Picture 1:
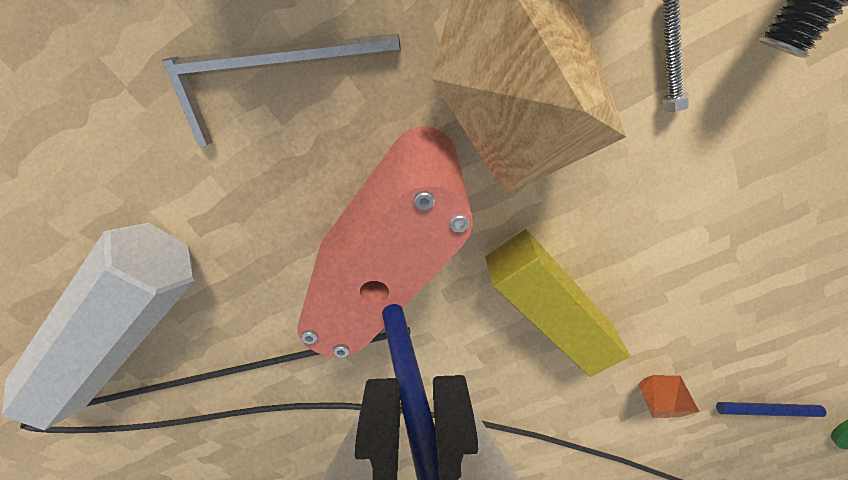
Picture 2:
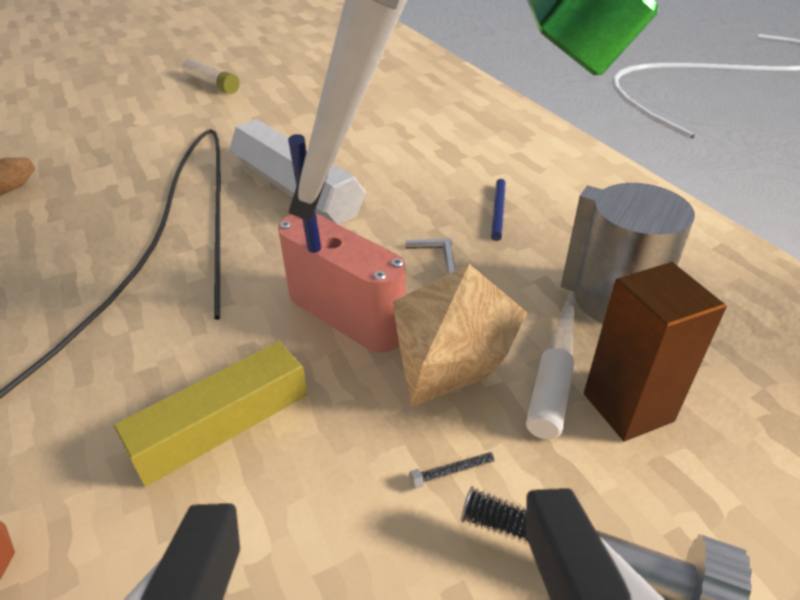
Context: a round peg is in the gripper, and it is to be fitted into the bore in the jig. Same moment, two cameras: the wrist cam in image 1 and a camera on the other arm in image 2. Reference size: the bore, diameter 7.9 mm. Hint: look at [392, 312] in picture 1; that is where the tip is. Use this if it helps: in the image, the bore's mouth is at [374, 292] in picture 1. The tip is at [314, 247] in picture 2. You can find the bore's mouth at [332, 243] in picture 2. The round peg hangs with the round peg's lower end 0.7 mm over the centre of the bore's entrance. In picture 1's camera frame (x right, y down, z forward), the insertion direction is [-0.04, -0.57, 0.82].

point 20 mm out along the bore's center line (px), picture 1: [369, 350]
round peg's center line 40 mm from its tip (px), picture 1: [425, 448]
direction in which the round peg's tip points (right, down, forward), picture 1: [-0.22, -0.54, 0.81]
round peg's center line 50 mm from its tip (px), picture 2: [298, 150]
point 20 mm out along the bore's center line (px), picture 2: [328, 202]
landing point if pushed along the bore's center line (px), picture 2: [314, 249]
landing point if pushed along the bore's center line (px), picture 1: [392, 310]
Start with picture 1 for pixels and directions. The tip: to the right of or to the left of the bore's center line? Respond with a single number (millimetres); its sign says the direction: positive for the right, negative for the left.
5.2
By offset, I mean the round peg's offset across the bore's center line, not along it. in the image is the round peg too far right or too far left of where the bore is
too far right
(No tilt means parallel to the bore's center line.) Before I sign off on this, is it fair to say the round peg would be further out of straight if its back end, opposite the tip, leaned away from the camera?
No
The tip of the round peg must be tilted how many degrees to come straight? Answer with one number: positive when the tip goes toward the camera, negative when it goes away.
+2°
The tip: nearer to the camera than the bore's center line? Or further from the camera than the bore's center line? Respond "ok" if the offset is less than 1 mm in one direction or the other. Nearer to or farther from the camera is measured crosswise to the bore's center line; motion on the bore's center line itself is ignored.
further
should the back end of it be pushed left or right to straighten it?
left
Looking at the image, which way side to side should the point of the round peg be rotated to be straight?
Right
